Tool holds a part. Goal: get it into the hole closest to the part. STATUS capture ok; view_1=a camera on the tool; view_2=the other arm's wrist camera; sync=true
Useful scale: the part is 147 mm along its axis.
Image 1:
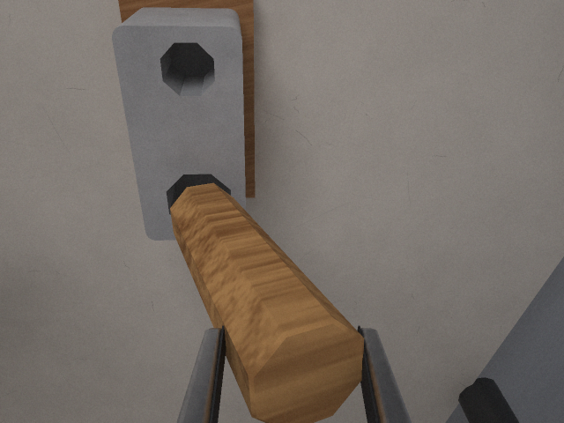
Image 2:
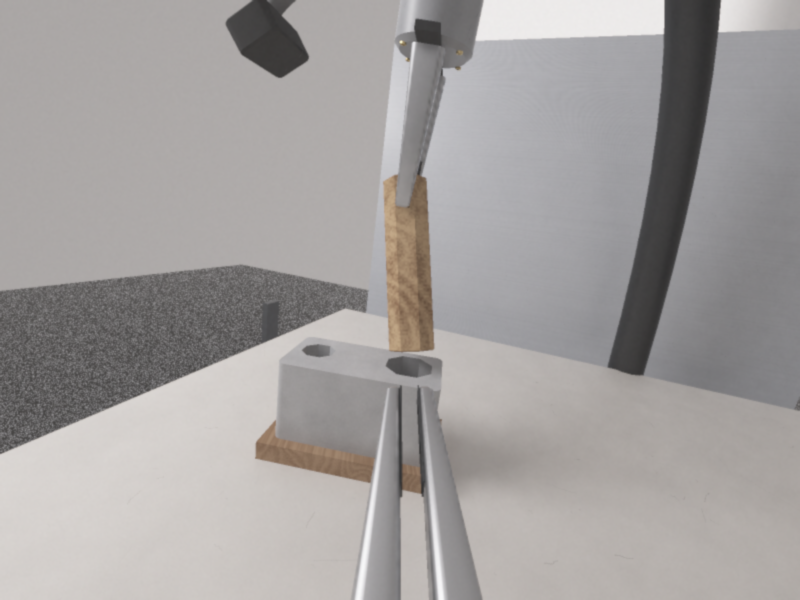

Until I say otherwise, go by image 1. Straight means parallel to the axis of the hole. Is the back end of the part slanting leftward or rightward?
It slants rightward.

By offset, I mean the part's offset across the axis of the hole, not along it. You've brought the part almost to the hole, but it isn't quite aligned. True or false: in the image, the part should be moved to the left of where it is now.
True

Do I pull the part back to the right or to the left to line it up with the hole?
left

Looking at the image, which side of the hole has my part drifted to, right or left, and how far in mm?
Right, 3 mm

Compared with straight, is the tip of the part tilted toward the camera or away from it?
The tip is tilted 14° away from the camera.
